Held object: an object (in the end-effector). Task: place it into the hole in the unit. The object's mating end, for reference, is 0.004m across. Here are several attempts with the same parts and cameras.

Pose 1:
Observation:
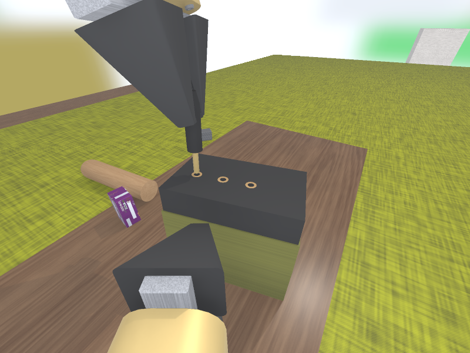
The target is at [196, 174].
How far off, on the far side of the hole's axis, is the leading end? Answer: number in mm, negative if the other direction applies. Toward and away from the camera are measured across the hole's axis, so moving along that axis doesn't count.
0
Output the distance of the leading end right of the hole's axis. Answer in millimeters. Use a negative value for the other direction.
0
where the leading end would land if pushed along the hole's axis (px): [196, 174]

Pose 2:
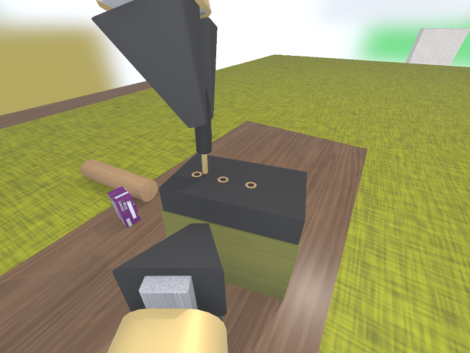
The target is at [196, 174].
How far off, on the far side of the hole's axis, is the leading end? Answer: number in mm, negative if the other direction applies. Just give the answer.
-2
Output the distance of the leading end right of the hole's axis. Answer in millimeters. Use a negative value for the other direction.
6
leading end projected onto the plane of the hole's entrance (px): [205, 175]

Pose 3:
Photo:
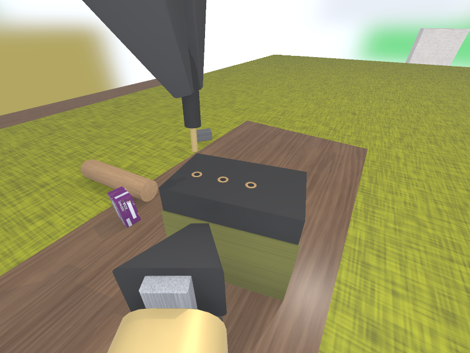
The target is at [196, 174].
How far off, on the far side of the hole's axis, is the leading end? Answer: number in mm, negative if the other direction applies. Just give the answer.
0
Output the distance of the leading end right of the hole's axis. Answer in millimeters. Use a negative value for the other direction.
0
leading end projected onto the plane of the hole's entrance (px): [196, 174]

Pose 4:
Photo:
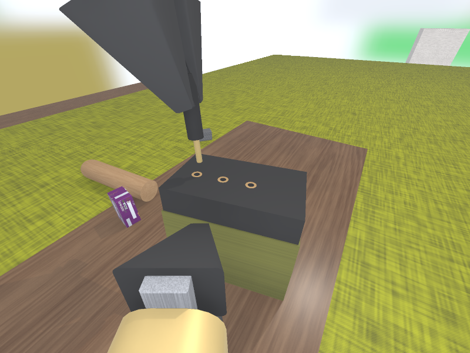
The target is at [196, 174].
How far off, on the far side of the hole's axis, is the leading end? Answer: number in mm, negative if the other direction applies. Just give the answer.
-1
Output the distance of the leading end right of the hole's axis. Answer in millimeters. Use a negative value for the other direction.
3
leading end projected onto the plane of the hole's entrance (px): [200, 174]

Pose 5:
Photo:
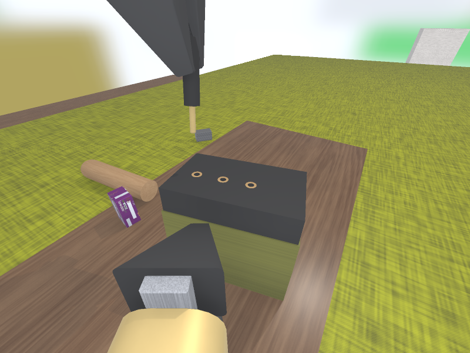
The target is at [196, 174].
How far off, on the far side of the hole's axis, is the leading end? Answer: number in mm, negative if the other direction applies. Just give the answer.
8
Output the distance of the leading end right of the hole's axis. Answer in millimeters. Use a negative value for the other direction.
0
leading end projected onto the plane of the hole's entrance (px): [196, 168]
